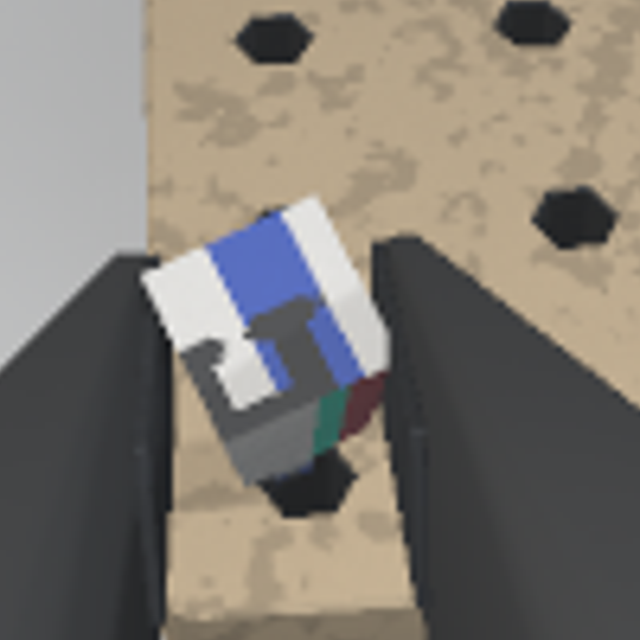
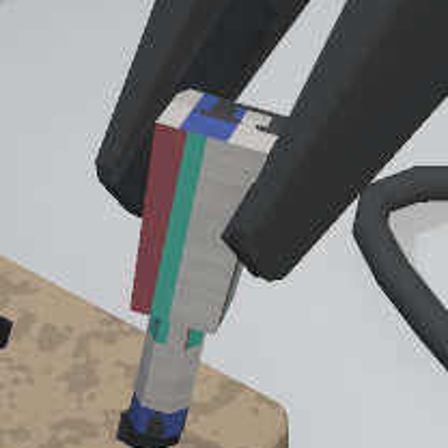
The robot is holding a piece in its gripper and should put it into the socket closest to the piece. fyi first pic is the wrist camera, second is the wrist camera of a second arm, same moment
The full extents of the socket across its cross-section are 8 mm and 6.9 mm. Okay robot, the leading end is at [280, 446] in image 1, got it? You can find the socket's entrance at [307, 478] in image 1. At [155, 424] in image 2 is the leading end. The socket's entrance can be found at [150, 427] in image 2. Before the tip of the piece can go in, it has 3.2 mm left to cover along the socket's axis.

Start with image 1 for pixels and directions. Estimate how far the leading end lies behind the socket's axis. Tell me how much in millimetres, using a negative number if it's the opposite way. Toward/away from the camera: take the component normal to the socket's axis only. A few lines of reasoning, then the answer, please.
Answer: Image 1: leading end at [280, 446], socket at [307, 478]
Image 2: leading end at [155, 424], socket at [150, 427]
Let g be the gap along the axis, d the offset away from image 1's camera, and s the offset to the right in image 1
s ≈ -2.1 mm
In image 1 it looks 2.8 mm out along the axis: 0.54 g + 0.84 d + 0.01 s = 2.8
In image 2 it looks 0.3 mm out along the axis: 0.66 g - 0.56 d + 0.5 s = 0.3
Solving: g = 3.2 mm, d = 1.3 mm
Answer: 1.3
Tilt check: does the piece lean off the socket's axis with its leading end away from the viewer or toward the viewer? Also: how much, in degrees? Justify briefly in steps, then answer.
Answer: If it were straight, the piece would be seen about 34° from end-on
It's seen about 12° from end-on
Its top leans 34 - 12 = 22° toward the viewer, so its leading end points away from the viewer
Answer: away, 22°
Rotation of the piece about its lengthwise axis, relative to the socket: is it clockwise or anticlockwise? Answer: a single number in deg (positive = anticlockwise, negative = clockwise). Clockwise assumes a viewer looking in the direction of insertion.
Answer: 22
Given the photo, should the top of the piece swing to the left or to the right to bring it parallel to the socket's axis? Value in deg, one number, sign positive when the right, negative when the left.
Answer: 0
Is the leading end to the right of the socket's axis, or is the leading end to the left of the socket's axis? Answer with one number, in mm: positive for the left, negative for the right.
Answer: 2.1
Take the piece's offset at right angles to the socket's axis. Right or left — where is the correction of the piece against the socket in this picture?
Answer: Right
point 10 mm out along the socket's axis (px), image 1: [304, 412]
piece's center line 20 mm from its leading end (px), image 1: [276, 390]
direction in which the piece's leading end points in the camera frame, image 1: [0.03, 0.34, 0.94]
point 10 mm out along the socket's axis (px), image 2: [145, 371]
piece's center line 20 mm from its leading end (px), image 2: [188, 276]
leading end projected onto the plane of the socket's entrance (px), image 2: [156, 441]
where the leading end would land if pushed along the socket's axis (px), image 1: [282, 467]
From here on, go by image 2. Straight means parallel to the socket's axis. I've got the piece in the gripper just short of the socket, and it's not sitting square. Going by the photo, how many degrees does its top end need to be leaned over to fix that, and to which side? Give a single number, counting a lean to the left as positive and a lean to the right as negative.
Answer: 14°
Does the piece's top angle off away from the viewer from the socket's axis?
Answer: yes
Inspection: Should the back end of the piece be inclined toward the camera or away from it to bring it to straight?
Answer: The back end should be inclined 17° toward the camera.
